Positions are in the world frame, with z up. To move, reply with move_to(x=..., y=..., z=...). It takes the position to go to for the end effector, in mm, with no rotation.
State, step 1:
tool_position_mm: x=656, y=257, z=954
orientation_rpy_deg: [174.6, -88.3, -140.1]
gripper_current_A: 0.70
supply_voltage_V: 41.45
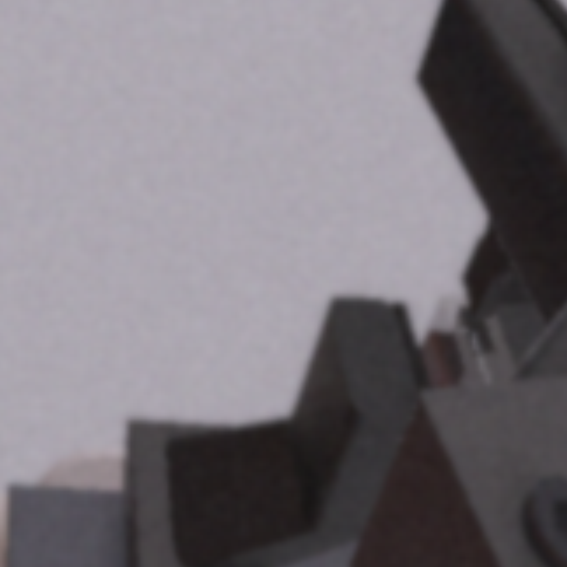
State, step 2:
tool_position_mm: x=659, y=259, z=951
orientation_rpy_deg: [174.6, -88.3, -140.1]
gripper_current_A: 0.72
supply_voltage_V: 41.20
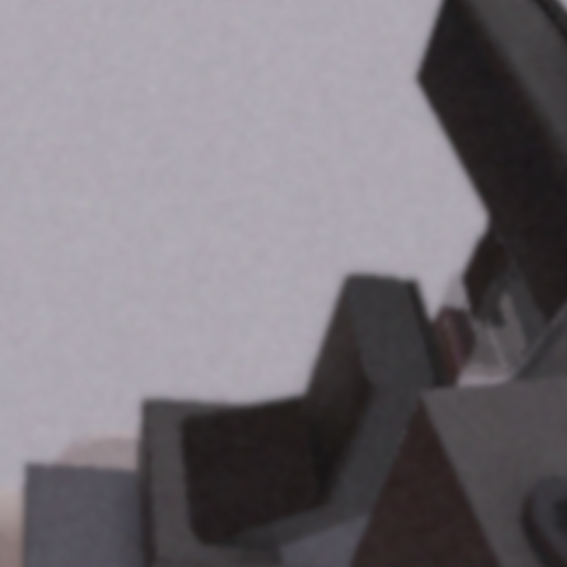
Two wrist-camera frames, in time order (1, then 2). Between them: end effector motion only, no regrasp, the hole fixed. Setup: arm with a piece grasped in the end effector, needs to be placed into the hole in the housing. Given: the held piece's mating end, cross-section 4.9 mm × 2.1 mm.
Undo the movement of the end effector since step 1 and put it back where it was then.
move_to(x=656, y=257, z=954)
